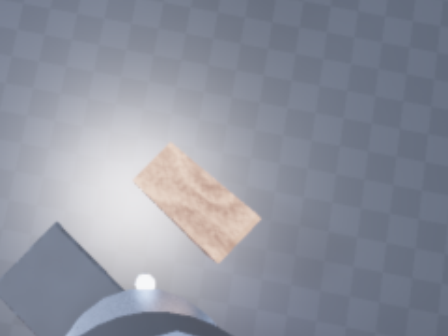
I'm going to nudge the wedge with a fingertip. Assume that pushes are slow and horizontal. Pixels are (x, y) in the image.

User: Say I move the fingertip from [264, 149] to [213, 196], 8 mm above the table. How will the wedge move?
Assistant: It slides along with almost no turn.
